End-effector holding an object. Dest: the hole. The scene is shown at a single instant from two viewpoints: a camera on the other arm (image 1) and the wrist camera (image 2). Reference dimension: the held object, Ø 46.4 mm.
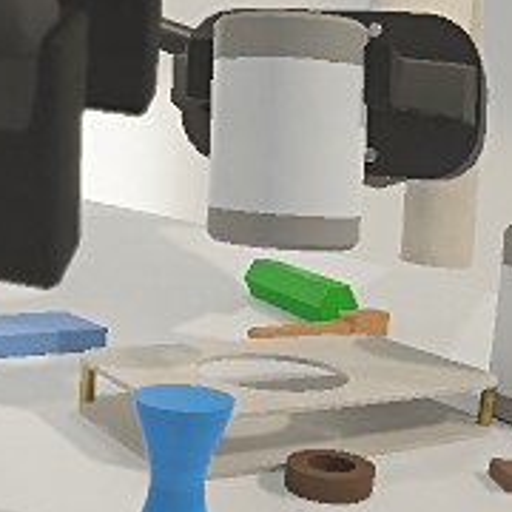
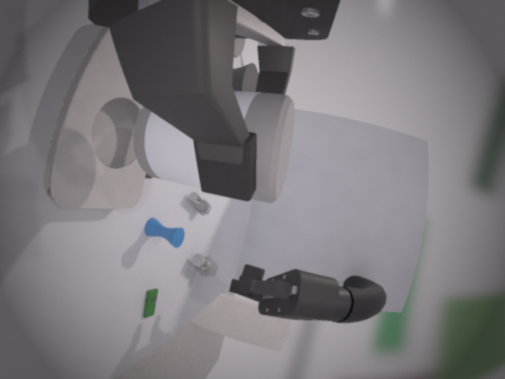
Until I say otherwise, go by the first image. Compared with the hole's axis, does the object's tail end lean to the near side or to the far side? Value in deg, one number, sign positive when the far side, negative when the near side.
0
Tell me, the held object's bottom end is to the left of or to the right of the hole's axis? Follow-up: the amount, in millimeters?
left, 0.2 mm
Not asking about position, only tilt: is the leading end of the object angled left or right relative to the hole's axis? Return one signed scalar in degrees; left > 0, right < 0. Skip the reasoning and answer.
0
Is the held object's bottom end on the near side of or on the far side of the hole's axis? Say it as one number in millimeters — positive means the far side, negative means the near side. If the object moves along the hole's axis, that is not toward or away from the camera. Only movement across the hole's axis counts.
0.0
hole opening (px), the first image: (272,371)
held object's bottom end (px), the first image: (282,242)
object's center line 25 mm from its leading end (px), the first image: (287,159)
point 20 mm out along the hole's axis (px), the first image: (278,306)
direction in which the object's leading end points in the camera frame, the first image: [-0.03, 0.98, 0.19]
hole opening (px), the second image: (121,133)
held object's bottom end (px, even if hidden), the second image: (162,135)
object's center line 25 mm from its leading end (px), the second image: (201,139)
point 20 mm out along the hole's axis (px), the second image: (139,134)
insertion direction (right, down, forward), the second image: [-0.95, -0.19, 0.23]
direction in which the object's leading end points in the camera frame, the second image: [-0.95, -0.19, 0.23]
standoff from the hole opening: 39.6 mm
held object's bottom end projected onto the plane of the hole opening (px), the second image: (120,133)
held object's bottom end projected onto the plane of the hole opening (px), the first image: (272,371)
